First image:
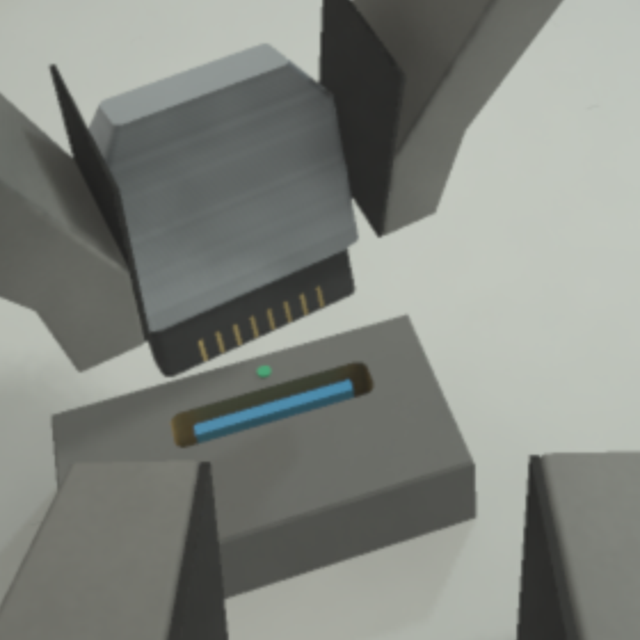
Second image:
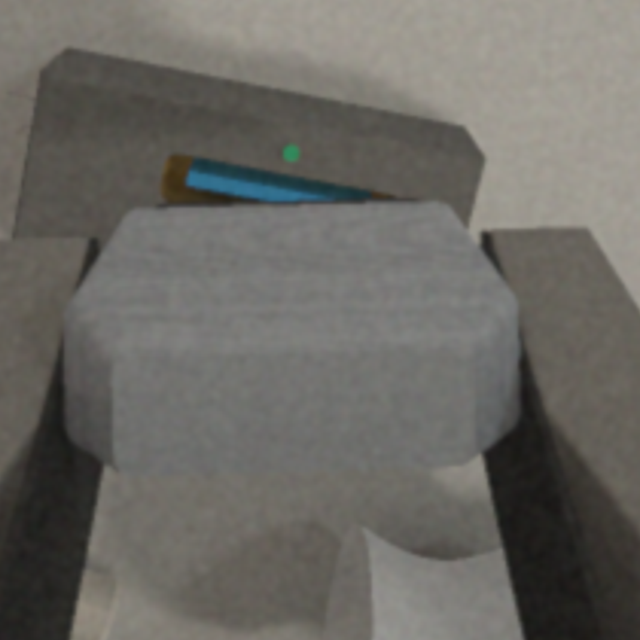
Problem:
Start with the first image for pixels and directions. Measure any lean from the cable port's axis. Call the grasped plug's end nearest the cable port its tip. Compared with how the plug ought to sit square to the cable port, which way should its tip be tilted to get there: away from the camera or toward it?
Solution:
Away from the camera
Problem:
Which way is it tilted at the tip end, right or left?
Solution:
right
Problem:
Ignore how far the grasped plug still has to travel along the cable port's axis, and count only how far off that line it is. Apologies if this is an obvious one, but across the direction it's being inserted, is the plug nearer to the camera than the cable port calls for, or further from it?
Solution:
further
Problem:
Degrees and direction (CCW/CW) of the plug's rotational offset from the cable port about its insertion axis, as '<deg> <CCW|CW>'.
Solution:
13 CCW
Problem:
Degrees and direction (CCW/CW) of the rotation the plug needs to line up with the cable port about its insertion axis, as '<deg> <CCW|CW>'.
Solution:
13 CW
